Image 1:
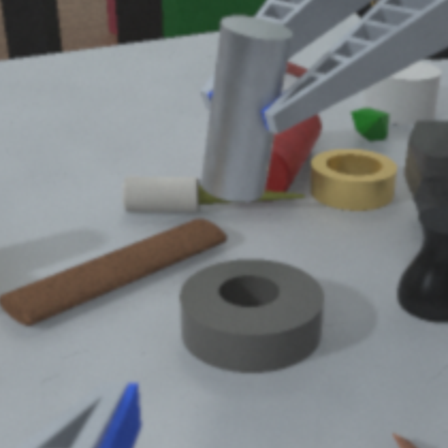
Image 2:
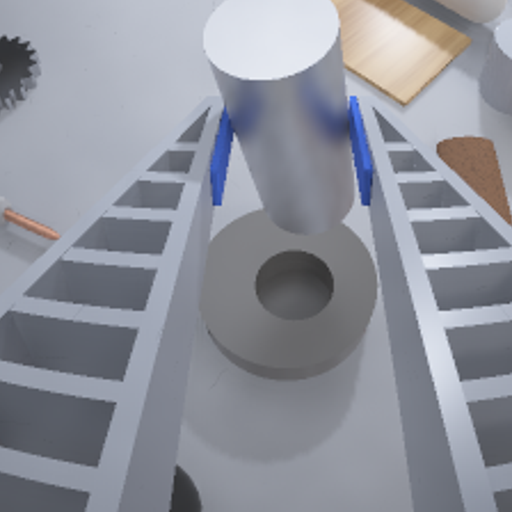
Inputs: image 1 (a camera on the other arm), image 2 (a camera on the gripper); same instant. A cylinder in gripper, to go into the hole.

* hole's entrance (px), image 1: (249, 290)
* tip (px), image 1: (232, 186)
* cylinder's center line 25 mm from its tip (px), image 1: (243, 118)
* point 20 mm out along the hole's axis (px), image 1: (249, 243)
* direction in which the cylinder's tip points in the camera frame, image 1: [-0.18, 0.83, 0.53]
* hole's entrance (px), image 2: (294, 284)
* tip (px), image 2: (308, 192)
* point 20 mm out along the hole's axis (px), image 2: (294, 256)
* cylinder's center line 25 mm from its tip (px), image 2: (294, 133)
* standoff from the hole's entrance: 43.4 mm
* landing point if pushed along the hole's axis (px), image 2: (304, 267)
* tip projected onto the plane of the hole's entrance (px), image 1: (232, 293)

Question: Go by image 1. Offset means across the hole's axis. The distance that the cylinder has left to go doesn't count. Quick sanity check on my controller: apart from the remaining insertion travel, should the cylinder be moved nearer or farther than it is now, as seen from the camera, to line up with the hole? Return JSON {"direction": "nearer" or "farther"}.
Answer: {"direction": "farther"}

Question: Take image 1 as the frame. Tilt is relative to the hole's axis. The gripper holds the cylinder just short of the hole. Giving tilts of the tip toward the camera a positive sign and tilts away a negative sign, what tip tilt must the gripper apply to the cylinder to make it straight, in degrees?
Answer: +3°

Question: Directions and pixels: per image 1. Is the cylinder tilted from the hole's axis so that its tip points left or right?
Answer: left

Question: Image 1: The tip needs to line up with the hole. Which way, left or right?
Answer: right

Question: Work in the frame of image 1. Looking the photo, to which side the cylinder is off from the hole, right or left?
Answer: Left
